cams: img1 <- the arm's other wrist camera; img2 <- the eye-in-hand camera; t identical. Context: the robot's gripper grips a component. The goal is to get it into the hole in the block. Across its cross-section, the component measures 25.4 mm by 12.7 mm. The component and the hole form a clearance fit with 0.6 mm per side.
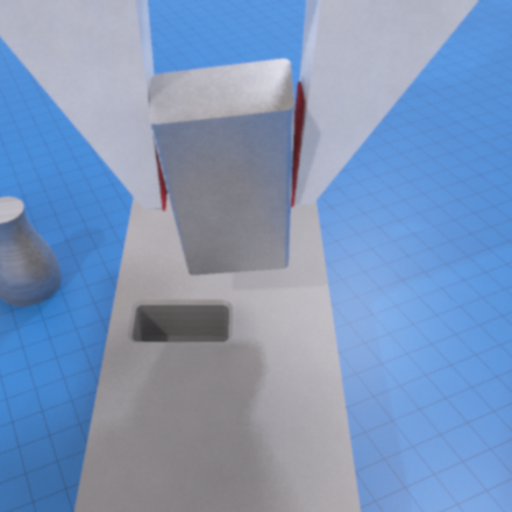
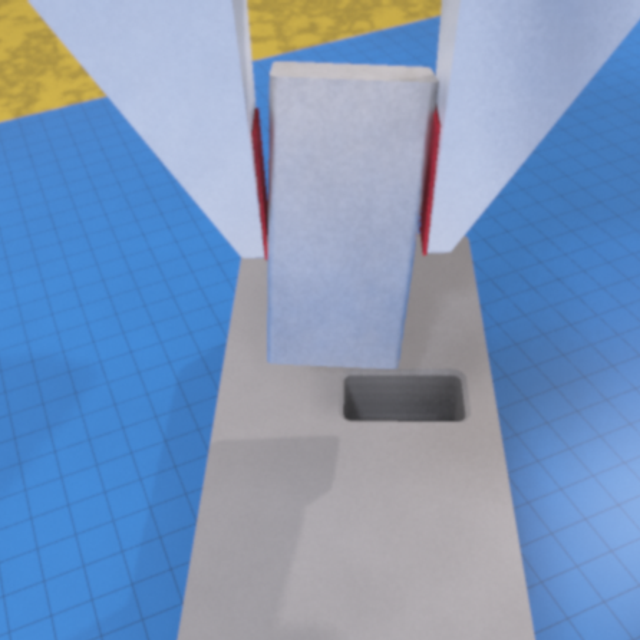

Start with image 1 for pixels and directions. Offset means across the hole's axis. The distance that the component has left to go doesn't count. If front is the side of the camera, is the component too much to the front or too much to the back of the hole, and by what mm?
Too much to the back, 5.1 mm.

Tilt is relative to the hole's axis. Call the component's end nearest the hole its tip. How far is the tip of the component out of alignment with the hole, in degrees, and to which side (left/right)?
5 degrees, right

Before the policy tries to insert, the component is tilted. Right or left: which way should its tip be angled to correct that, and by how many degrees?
Left, 5 degrees

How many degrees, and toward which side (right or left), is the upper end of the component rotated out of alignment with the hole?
5° to the left

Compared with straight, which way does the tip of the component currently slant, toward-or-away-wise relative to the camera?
Away from the camera

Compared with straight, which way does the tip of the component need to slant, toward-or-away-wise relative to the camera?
Toward the camera

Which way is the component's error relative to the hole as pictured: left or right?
Right

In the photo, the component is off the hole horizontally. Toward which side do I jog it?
The left side

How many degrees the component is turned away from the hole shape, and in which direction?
2° counterclockwise
